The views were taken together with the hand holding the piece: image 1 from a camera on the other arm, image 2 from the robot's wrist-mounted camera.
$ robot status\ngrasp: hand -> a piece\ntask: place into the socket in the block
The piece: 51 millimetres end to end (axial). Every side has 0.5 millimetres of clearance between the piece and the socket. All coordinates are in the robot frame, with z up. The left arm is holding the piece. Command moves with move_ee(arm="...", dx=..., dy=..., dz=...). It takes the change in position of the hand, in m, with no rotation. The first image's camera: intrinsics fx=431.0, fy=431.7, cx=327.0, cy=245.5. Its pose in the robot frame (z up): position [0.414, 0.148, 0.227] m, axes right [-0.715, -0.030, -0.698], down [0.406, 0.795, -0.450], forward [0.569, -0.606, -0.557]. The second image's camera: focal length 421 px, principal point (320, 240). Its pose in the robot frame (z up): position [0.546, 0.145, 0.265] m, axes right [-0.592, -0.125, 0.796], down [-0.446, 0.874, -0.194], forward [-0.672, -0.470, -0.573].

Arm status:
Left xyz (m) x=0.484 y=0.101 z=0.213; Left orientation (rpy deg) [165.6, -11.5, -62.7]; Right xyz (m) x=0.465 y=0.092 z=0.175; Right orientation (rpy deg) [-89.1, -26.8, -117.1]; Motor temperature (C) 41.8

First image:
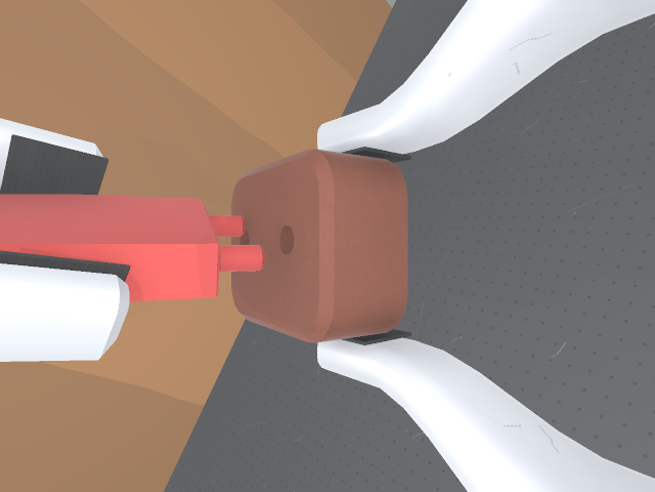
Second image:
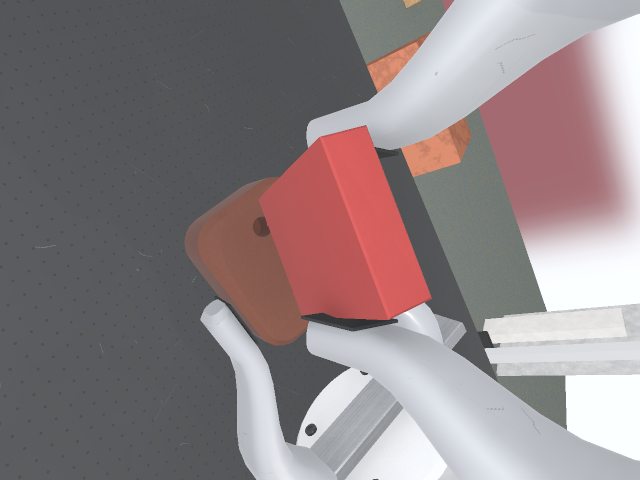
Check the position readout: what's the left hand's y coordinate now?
0.101 m
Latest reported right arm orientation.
[-89.1, -26.8, -117.1]
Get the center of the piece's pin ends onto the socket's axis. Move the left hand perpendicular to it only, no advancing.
move_ee(arm="left", dx=0.000, dy=0.000, dz=0.000)
